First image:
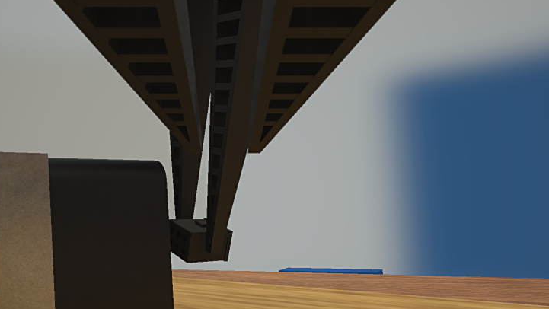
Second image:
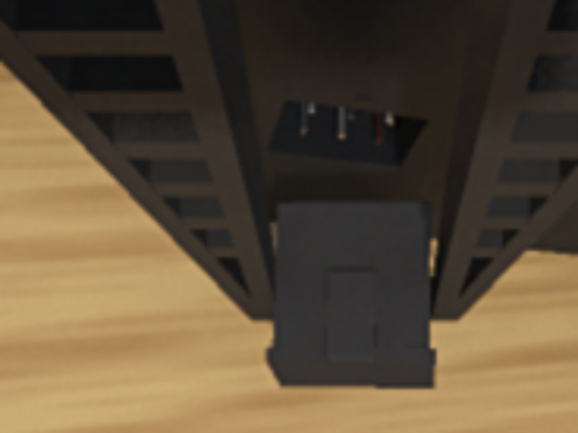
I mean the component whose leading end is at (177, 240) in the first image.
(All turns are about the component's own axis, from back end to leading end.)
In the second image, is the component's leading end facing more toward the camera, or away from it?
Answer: away
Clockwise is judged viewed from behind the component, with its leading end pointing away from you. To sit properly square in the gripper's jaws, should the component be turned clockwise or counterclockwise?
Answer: clockwise
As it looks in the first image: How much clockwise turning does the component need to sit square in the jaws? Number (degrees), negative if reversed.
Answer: -4
